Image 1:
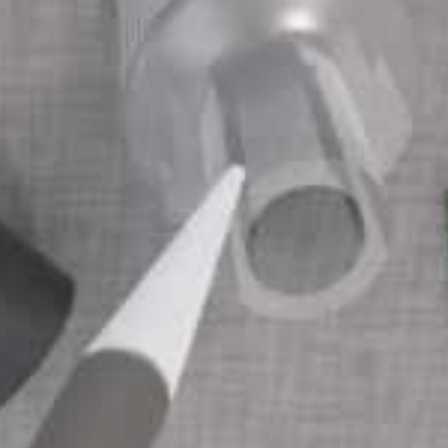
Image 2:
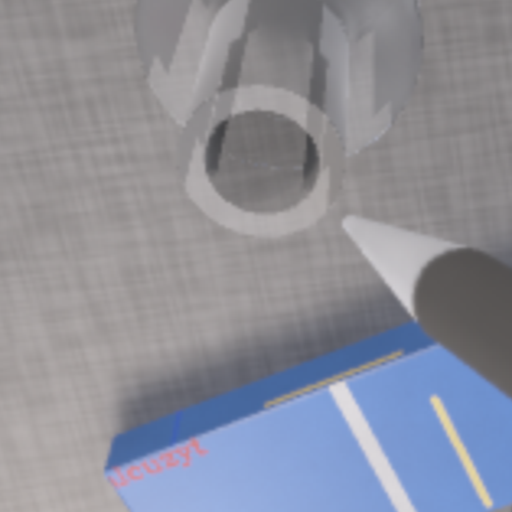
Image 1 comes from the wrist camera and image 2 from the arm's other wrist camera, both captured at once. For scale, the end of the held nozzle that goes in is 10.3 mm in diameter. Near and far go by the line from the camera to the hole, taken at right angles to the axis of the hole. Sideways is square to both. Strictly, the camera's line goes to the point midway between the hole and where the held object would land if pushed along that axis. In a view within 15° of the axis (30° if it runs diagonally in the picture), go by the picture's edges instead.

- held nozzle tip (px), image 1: [236, 173]
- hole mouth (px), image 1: [305, 242]
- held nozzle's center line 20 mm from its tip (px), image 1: [184, 271]
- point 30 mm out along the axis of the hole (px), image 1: [335, 360]
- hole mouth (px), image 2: [262, 162]
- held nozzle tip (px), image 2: [350, 223]
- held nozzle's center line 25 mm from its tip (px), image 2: [412, 264]
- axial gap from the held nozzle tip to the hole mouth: 1.5 mm
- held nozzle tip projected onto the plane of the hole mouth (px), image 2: [350, 218]
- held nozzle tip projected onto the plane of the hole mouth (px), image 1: [235, 168]

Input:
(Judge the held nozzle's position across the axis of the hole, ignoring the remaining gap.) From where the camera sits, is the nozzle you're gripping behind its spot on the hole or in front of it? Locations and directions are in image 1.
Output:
In front

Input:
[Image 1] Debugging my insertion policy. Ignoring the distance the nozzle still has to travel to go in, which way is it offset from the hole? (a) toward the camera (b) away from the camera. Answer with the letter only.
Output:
a

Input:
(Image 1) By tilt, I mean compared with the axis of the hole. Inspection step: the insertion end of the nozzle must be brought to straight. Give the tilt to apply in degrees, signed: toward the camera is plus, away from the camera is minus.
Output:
-3.7°

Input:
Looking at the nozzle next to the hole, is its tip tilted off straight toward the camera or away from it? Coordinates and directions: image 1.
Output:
Its tip is tilted off toward the camera.

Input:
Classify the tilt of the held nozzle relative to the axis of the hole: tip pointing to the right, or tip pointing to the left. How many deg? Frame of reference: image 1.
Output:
21.0 deg right

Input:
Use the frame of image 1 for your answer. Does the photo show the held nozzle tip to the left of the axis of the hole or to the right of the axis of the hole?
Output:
left

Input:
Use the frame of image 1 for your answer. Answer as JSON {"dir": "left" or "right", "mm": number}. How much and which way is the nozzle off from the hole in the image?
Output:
{"dir": "left", "mm": 5.7}
